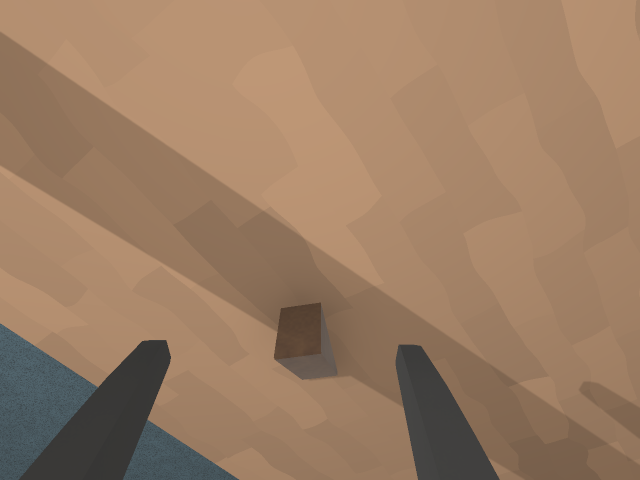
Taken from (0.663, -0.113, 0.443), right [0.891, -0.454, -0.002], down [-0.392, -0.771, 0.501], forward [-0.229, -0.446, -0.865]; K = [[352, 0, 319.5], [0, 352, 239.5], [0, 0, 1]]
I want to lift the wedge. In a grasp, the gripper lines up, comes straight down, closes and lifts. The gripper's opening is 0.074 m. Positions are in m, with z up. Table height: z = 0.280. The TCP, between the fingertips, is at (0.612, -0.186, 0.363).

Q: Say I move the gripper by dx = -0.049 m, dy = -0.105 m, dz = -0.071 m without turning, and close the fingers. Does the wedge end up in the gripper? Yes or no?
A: No

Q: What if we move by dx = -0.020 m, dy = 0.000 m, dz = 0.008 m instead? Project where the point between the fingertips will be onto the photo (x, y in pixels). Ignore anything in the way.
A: (225, 390)

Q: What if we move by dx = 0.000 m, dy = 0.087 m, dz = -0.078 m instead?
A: (193, 66)

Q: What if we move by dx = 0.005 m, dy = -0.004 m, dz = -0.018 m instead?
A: (305, 316)

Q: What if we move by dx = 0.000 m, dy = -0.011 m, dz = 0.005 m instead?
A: (299, 384)
